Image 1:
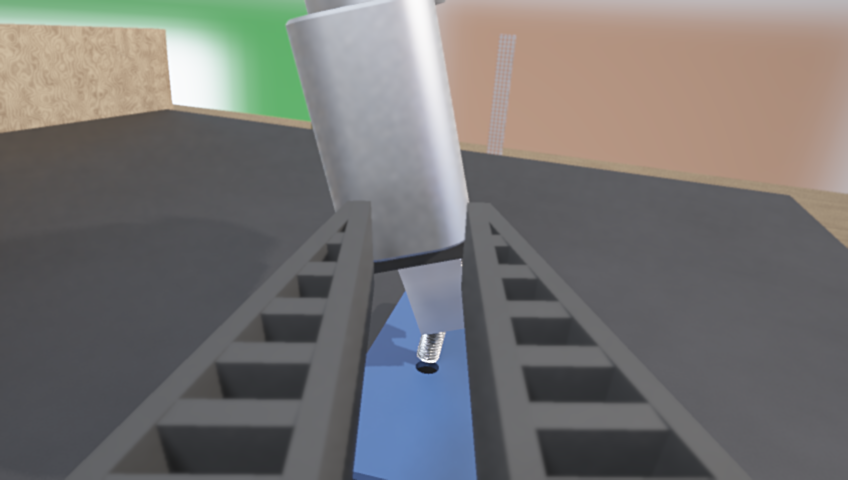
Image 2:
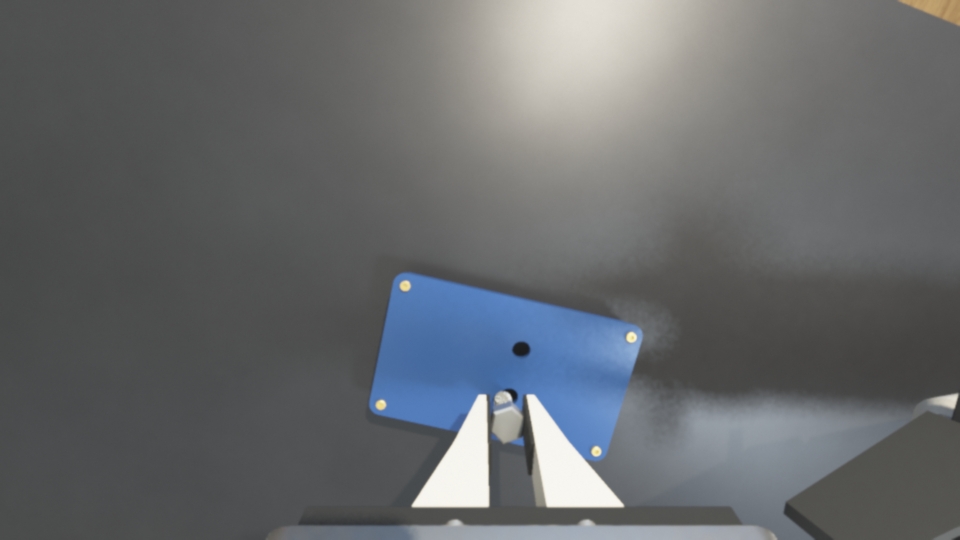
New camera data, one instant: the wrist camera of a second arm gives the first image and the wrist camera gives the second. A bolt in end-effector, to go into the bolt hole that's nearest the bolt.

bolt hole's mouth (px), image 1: (427, 367)
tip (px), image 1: (427, 356)
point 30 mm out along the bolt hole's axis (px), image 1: (433, 289)
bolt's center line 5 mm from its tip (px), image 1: (430, 344)
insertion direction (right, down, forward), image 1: [-0.07, 0.93, 0.36]
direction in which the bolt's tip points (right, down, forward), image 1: [-0.23, 0.91, 0.36]
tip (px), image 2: (502, 399)
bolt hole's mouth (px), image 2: (509, 396)
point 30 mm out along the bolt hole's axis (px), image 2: (515, 437)
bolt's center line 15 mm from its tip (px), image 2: (505, 412)
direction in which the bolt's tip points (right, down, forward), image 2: [-0.01, 0.02, 1.00]
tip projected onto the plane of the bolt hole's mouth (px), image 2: (502, 397)
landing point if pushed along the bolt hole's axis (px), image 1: (426, 361)
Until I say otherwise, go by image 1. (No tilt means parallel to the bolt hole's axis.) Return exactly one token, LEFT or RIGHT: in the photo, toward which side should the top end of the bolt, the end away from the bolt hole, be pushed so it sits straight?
LEFT
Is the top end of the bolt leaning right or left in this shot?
Right.
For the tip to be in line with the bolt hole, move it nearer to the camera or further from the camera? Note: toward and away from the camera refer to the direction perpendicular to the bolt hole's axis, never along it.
nearer
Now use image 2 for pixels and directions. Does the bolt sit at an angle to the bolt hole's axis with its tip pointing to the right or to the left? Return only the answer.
left
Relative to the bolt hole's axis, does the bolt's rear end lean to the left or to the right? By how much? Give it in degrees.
2° right
